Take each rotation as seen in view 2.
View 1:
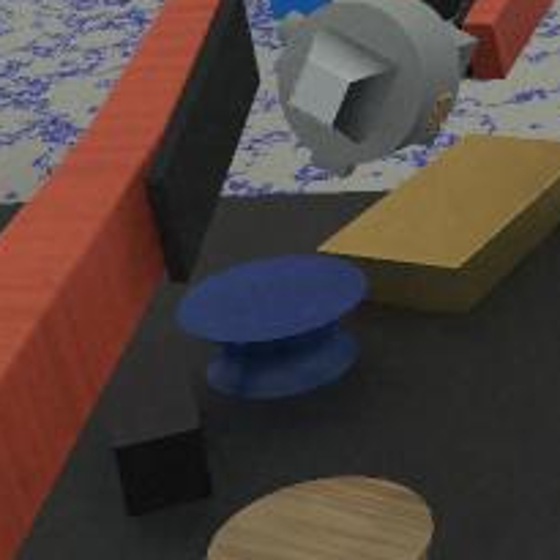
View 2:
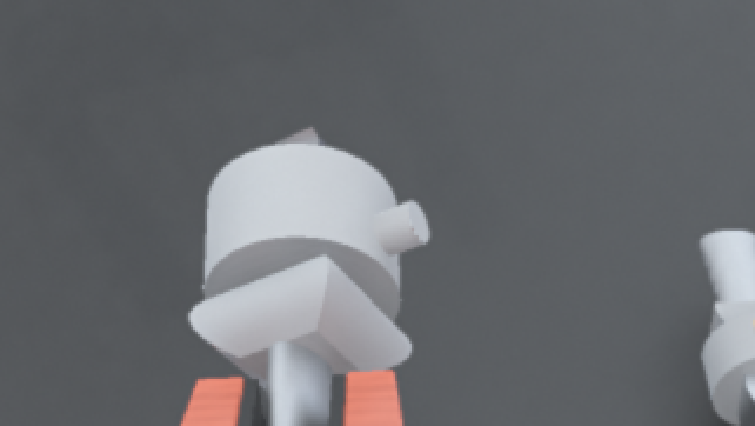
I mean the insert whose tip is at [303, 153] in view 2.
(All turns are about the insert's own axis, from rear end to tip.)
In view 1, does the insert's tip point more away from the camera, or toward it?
Toward
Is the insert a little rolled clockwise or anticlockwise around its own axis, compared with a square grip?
Anticlockwise
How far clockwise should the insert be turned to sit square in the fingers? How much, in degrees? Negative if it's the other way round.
+27
